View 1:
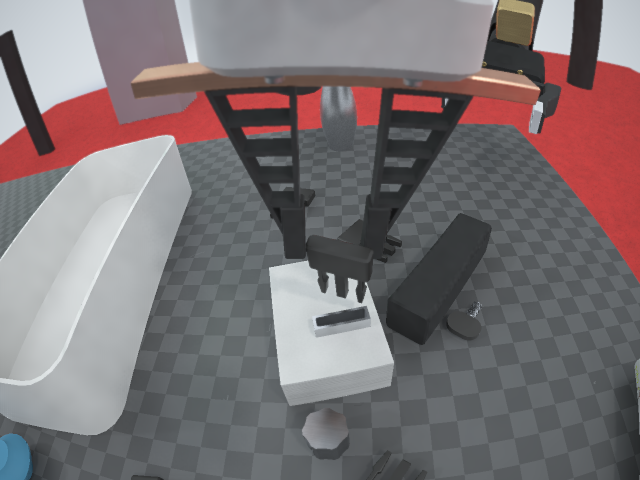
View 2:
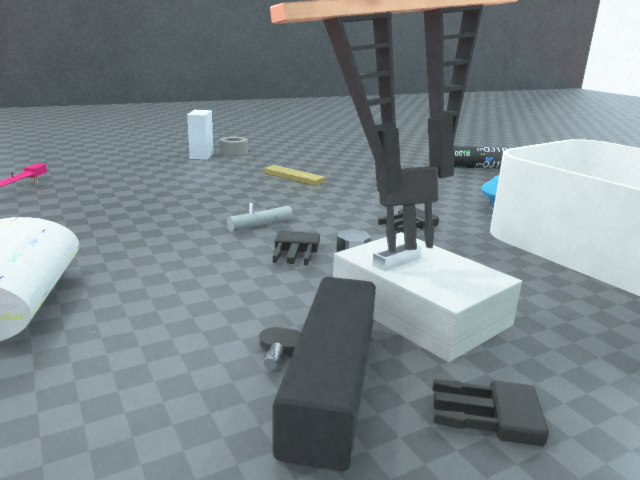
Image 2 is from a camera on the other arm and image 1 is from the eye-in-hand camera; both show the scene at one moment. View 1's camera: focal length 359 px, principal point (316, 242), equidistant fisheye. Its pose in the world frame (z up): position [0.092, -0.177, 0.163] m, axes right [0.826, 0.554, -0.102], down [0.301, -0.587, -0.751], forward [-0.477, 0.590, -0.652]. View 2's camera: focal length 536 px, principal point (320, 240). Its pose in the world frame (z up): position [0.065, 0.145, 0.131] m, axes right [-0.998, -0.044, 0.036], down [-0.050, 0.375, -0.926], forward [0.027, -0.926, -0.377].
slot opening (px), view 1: (341, 317)
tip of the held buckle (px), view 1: (342, 294)
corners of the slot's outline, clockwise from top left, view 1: (315, 317), (364, 308), (367, 317), (316, 327)
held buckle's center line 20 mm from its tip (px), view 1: (340, 271)
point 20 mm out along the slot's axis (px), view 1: (338, 289)
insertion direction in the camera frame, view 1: [0.10, 0.75, 0.65]
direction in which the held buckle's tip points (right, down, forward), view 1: [0.10, 0.60, 0.79]
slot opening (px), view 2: (398, 249)
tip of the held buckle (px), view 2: (410, 249)
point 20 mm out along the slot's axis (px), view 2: (401, 210)
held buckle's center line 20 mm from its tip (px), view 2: (409, 206)
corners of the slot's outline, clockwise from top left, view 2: (376, 253), (409, 242), (418, 246), (385, 257)
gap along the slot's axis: 4.5 mm
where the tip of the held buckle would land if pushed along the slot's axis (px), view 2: (409, 258)
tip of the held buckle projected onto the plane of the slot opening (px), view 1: (343, 300)

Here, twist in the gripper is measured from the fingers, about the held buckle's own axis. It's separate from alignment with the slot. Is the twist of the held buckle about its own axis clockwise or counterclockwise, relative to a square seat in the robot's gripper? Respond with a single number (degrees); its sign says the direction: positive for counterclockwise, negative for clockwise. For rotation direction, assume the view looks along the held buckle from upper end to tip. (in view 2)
-21

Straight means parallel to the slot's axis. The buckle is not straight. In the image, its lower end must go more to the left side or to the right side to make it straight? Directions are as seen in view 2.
left

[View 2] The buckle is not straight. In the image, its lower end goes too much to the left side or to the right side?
right

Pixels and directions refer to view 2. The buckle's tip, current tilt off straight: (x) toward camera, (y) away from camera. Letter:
x

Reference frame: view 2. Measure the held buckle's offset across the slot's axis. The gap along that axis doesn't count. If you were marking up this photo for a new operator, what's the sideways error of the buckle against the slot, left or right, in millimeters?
Right, 5.9 mm

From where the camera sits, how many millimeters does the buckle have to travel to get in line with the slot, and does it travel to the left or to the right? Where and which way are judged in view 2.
5.9 mm, to the left

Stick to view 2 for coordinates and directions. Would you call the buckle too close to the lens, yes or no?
Yes

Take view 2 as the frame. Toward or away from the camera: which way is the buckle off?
Toward the camera

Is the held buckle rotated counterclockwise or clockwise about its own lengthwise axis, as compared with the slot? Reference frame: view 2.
clockwise

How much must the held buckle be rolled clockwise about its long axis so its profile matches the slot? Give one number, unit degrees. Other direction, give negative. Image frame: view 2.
-31

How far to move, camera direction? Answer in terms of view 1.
10.4 mm toward the camera.

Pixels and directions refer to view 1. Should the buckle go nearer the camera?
Yes
